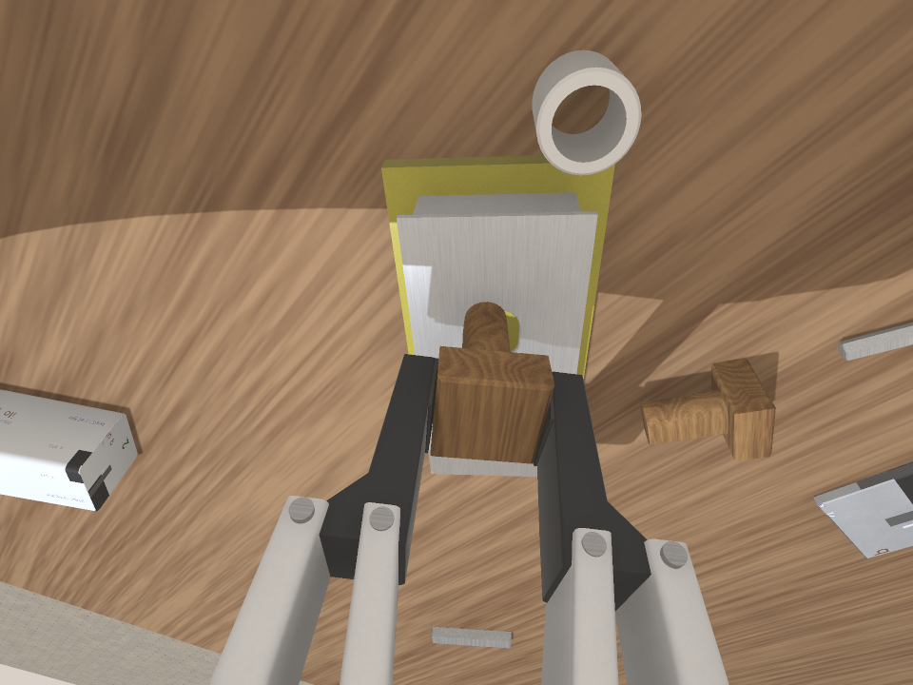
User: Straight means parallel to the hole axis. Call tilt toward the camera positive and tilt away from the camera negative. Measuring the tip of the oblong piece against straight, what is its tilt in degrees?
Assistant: -3°

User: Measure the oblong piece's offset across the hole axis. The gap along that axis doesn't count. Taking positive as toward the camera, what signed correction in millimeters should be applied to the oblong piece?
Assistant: -5.5 mm

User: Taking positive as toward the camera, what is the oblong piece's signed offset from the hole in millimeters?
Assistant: +5.5 mm

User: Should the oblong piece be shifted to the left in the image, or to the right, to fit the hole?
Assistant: It should be shifted to the right.

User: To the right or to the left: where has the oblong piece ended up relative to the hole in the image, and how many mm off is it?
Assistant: To the left, 4.7 mm

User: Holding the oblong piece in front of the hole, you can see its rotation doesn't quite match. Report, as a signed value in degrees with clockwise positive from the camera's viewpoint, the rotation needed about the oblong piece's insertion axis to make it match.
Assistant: -8 degrees

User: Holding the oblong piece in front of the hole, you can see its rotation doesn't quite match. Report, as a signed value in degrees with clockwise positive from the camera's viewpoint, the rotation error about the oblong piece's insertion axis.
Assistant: +8 degrees

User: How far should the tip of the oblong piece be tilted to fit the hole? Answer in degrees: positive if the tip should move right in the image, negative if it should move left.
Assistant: +3°

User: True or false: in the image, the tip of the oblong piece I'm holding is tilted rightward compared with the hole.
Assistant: False

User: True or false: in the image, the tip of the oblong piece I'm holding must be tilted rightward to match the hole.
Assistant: True
